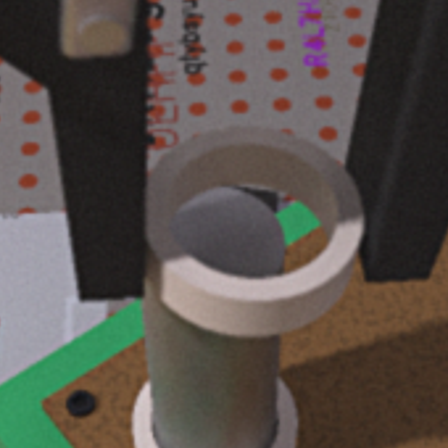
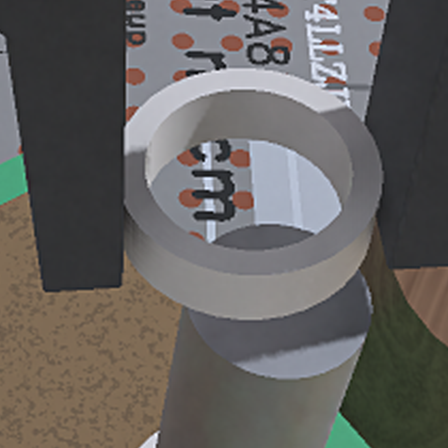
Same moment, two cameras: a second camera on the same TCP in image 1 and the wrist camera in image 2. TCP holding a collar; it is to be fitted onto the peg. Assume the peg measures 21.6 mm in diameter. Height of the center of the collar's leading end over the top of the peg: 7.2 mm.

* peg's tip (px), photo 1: [210, 243]
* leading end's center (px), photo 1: [246, 248]
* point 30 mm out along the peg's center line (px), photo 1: [206, 98]
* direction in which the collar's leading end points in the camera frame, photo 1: [0.00, 0.58, 0.82]
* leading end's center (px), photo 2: [243, 214]
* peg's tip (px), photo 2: [278, 298]
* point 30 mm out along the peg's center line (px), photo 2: [326, 127]
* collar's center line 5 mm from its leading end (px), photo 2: [246, 186]
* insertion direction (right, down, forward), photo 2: [-0.07, 0.58, 0.81]
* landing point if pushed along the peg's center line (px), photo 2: [234, 251]
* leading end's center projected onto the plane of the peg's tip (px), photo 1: [246, 278]
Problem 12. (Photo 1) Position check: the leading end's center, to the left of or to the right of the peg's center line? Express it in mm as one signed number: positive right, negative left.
5.1
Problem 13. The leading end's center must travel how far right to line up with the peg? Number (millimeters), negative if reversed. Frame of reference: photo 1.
-5.1
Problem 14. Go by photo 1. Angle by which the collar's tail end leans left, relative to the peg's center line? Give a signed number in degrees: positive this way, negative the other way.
-4
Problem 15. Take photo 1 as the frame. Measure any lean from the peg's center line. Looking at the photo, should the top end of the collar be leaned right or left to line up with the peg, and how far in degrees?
Left, 4°
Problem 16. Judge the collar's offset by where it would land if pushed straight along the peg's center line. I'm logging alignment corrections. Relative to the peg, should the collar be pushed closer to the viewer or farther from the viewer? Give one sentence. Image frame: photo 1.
It should be pushed farther from the viewer.
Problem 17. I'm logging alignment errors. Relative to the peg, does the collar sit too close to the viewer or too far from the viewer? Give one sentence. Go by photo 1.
It sits too close to the viewer.
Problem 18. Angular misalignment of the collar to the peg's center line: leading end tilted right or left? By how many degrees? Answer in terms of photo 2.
right, 4°
